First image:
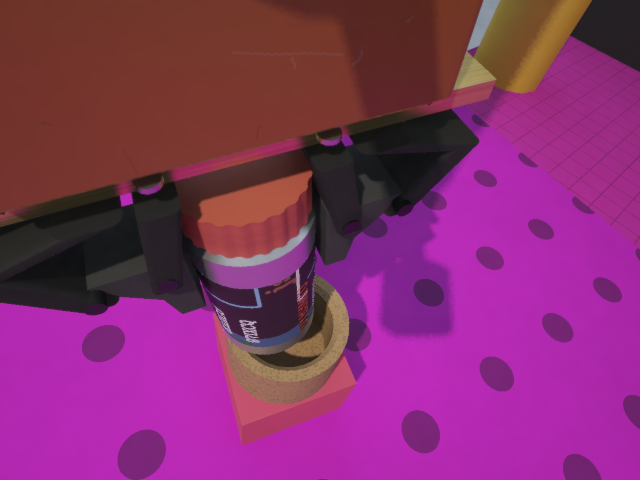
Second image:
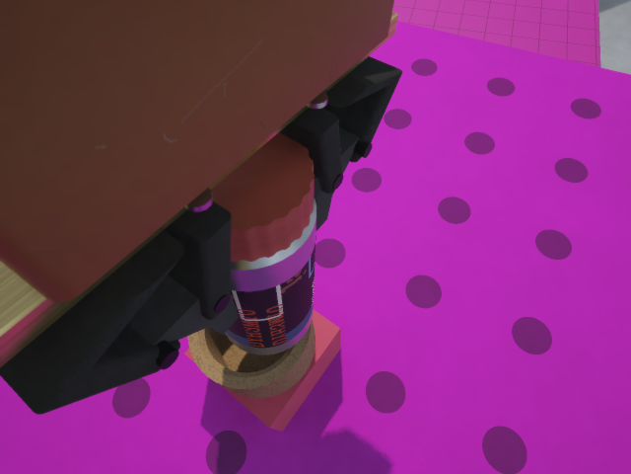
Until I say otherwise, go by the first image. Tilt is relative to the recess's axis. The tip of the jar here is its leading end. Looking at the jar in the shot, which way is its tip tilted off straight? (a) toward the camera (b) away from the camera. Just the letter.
b
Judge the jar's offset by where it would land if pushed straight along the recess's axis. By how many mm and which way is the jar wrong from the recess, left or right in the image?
8.2 mm left
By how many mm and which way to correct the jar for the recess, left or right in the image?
8.2 mm right
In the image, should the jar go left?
No
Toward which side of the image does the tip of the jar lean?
Right
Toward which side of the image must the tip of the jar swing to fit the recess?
Left
